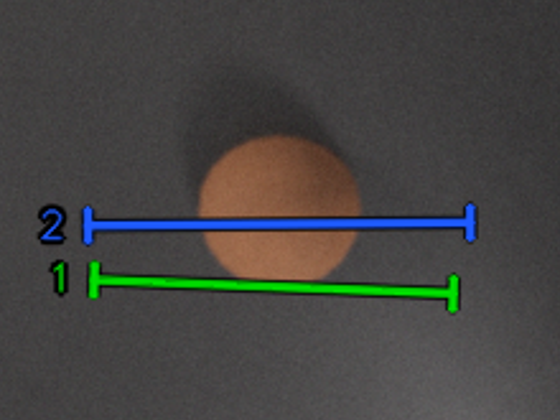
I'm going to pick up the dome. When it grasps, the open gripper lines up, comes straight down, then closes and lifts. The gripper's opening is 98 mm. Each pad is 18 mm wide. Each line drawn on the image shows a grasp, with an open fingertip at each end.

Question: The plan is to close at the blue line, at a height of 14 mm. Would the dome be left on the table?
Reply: Yes
